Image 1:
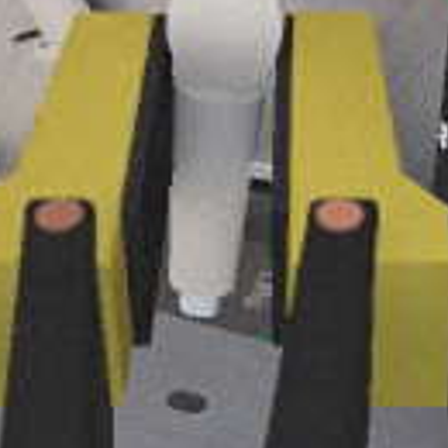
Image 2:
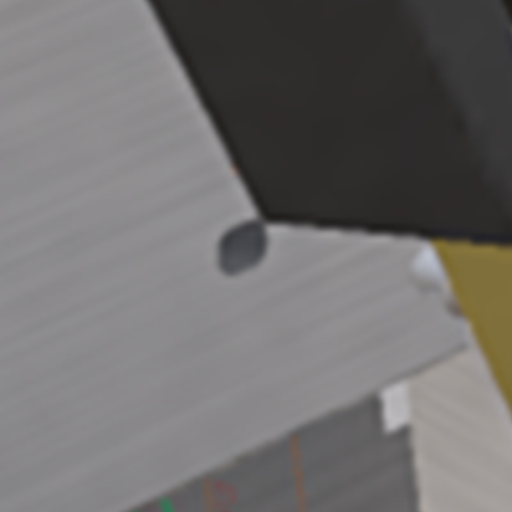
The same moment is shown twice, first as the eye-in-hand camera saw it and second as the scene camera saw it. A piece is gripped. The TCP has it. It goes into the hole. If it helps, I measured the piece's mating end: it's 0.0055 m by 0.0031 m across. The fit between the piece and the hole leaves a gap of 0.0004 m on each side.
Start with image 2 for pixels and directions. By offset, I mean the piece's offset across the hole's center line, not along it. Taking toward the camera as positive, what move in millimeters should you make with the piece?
-4.0 mm

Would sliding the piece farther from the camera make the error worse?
No

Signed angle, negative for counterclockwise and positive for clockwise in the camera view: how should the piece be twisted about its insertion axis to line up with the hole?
15.7°

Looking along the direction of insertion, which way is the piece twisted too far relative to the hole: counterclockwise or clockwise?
counterclockwise

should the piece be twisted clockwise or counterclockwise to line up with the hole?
clockwise
